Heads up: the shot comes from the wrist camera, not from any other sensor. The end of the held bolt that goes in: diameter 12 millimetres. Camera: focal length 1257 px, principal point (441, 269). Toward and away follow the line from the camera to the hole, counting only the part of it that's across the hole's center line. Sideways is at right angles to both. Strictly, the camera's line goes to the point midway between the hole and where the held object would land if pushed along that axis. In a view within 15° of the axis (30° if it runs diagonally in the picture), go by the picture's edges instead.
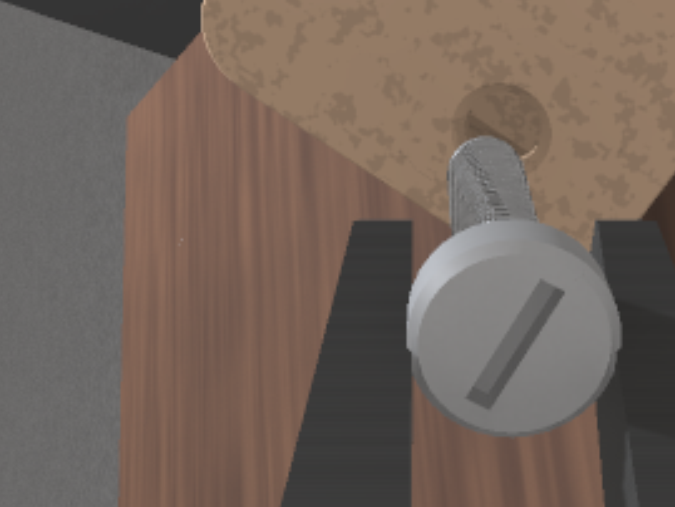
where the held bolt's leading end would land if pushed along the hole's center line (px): (500, 144)
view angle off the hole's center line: 19°
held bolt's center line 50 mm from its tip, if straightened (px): (413, 306)
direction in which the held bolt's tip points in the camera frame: [-0.01, -0.35, 0.94]
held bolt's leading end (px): (485, 172)
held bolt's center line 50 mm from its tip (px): (505, 290)
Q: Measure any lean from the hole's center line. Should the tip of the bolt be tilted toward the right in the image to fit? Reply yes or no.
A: yes
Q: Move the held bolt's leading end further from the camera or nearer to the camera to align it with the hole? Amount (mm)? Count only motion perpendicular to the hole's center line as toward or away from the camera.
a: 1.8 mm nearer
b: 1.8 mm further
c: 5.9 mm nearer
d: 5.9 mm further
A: a
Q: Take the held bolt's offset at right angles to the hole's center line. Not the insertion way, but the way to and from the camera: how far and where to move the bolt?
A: 1.8 mm closer to the camera
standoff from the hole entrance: 14.6 mm
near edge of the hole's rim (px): (518, 100)
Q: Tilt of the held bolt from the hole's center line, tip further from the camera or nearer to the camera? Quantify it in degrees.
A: further, 8°
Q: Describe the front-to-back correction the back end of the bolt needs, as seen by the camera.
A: Leaning away from the camera
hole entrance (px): (500, 132)
